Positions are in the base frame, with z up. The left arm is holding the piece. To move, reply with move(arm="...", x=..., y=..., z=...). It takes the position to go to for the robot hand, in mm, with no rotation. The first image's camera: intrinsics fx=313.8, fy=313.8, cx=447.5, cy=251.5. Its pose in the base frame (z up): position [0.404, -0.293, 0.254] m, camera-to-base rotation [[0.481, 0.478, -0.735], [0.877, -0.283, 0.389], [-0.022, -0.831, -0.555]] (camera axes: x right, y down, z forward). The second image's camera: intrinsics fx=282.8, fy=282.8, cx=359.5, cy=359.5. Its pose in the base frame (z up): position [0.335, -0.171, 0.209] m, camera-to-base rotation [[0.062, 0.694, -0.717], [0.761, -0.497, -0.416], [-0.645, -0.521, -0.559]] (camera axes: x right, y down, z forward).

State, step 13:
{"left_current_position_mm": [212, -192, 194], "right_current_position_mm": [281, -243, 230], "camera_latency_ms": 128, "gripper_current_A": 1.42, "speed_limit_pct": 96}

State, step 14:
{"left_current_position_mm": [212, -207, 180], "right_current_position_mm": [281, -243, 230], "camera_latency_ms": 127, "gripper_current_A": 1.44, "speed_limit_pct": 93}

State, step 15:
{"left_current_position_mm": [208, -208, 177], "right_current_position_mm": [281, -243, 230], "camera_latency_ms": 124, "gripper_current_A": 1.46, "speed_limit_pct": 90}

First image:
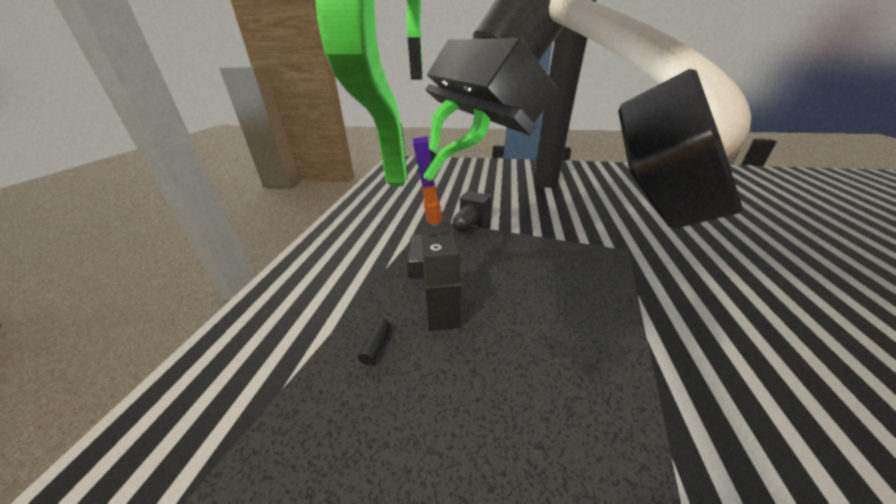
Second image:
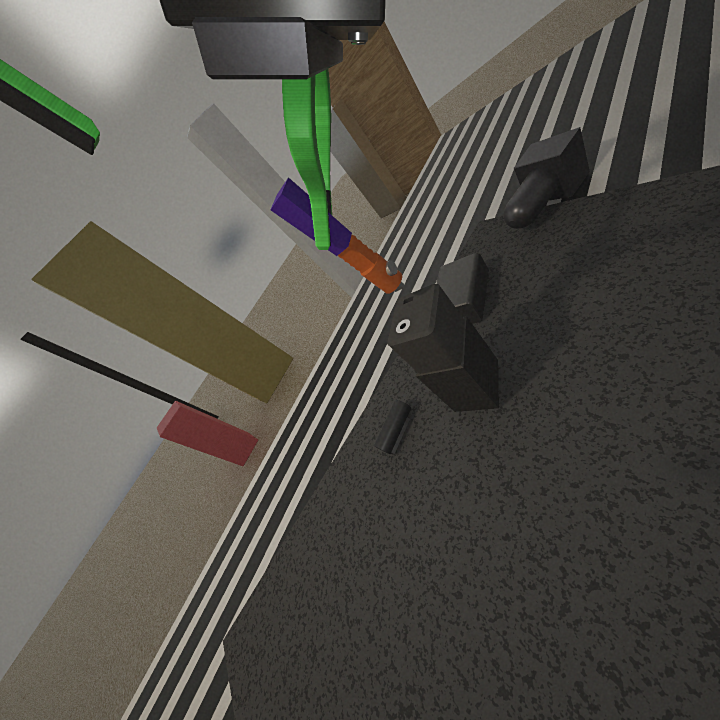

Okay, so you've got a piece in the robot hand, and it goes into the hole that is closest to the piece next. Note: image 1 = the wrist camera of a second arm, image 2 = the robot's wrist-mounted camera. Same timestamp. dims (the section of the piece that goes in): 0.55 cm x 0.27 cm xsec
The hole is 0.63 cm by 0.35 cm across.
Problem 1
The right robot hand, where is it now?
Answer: [281, -243, 230]
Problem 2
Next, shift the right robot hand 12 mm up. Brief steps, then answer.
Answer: Now at [281, -243, 230]
Move by [0, 0, 12]
x: 281 + 0 = 281
y: -243 + 0 = -243
z: 230 + 12 = 242
Answer: move(arm="right", x=281, y=-243, z=242)
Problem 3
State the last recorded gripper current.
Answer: 1.46 A
